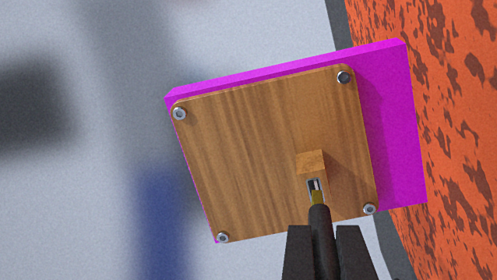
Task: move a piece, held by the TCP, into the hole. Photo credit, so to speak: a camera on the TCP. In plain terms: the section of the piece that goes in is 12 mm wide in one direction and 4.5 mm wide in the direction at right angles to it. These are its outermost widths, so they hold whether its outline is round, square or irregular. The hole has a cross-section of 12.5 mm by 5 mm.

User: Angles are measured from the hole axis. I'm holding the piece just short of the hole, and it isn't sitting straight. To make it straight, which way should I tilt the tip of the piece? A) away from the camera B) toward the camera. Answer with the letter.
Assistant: A
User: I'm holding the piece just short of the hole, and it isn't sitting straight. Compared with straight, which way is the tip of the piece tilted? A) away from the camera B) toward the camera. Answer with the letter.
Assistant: B
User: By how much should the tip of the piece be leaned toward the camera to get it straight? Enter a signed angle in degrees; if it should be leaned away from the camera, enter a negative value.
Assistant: -2°
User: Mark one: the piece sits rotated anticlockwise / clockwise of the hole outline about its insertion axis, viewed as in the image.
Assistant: clockwise
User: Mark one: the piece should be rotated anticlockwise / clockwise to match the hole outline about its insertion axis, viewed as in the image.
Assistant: anticlockwise
